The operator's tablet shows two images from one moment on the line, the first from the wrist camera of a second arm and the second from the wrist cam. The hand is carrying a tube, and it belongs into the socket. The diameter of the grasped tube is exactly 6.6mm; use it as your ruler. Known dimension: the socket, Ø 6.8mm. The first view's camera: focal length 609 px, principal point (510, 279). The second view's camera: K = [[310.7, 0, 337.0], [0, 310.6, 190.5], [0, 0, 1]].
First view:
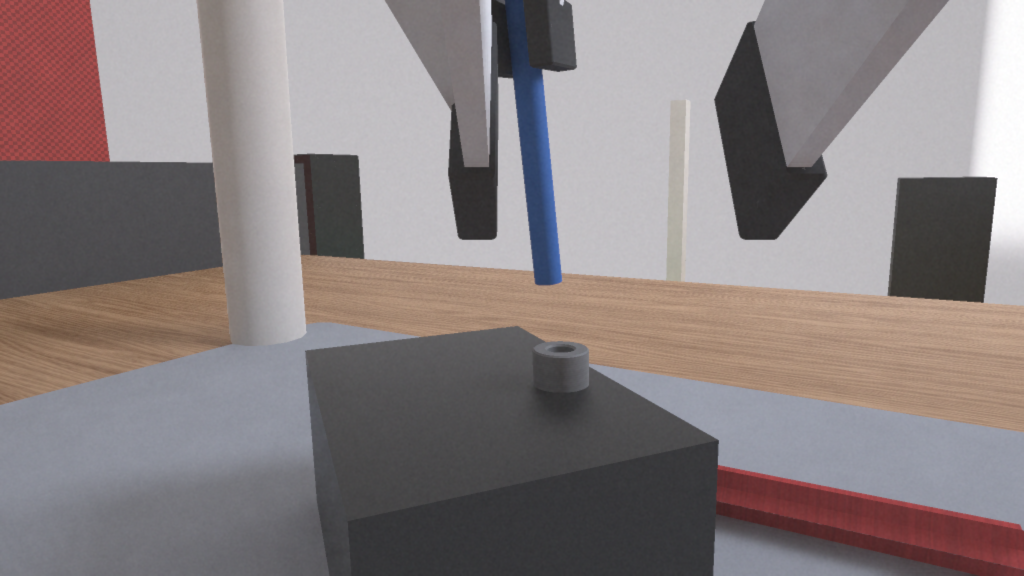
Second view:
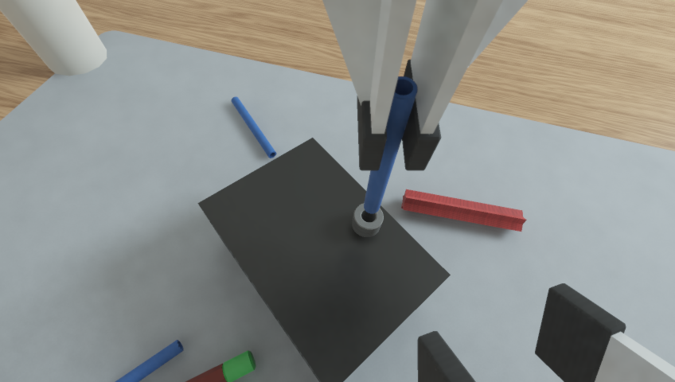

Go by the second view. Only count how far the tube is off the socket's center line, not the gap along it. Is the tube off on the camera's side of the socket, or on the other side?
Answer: the camera's side
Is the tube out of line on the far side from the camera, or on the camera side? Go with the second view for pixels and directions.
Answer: On the camera side, 5.2 mm.
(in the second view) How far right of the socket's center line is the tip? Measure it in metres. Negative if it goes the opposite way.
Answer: -0.0001
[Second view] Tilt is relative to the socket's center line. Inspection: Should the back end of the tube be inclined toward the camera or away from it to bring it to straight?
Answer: The back end should be inclined 7.2° away from the camera.
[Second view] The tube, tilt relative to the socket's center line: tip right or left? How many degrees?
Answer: Right, 1.3°
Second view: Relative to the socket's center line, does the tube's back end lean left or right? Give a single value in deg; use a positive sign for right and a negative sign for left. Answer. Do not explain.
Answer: -1.3
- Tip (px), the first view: (548, 281)
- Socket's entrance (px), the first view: (560, 348)
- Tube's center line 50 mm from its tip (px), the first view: (526, 61)
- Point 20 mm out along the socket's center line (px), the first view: (560, 269)
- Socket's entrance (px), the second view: (368, 215)
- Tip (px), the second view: (371, 206)
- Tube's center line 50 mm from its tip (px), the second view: (390, 133)
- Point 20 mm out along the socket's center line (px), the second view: (376, 193)
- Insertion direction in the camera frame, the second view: [-0.06, 0.52, 0.85]
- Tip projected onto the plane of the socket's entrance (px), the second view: (365, 224)
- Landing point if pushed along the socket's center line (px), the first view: (549, 353)
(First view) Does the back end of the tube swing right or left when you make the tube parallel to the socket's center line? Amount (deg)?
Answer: Right, 5.0°
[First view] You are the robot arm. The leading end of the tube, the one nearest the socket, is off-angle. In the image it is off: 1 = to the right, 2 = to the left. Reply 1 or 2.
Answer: 1
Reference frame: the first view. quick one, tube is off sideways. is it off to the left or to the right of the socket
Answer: to the left
